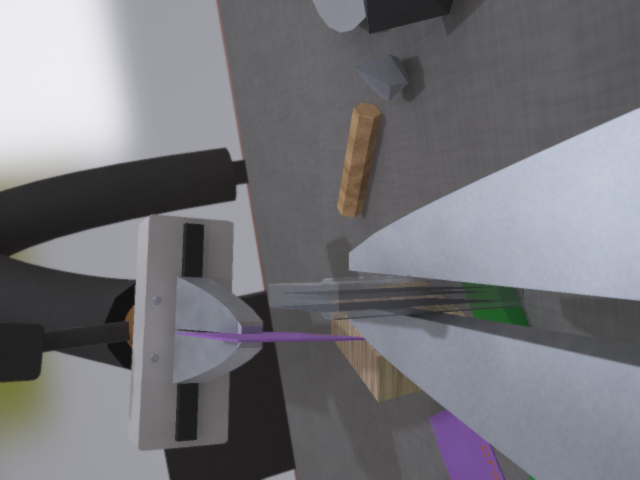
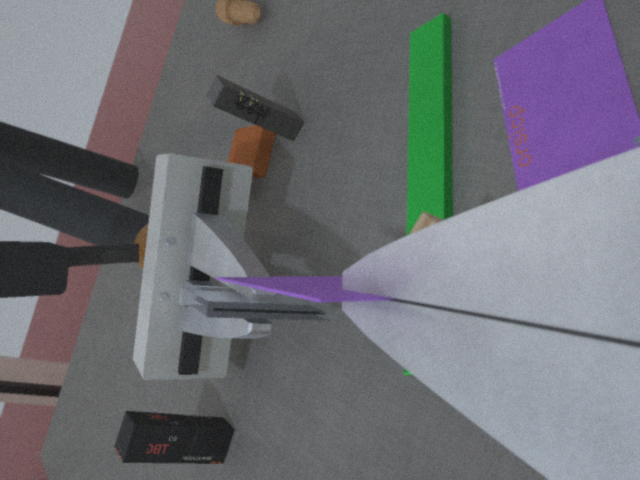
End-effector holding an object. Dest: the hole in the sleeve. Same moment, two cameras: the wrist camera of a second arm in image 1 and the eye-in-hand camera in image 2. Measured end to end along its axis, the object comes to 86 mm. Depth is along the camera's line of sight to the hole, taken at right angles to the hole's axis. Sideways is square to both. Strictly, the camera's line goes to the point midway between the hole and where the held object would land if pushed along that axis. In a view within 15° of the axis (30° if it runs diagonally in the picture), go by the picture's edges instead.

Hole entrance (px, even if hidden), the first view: [354, 291]
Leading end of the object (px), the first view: [311, 339]
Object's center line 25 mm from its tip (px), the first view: [283, 337]
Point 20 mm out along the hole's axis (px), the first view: [326, 290]
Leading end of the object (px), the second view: [280, 277]
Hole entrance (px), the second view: [273, 311]
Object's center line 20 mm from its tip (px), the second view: [302, 281]
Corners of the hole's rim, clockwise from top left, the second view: [216, 308], [325, 311], [325, 314], [215, 311]
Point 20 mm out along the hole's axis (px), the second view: [292, 319]
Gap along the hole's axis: 19 mm
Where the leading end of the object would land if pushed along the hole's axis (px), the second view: [263, 272]
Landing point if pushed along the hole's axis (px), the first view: [338, 345]
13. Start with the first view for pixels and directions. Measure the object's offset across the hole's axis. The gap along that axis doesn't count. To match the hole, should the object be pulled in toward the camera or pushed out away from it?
Pushed out
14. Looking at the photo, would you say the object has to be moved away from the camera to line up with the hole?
Yes
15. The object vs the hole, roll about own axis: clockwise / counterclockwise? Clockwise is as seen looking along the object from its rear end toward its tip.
Counterclockwise
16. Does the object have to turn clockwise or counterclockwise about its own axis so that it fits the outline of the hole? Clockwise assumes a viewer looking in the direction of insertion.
Clockwise
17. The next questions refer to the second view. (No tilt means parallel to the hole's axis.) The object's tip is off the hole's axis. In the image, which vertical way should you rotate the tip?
Up
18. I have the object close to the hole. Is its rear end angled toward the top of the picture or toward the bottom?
Top
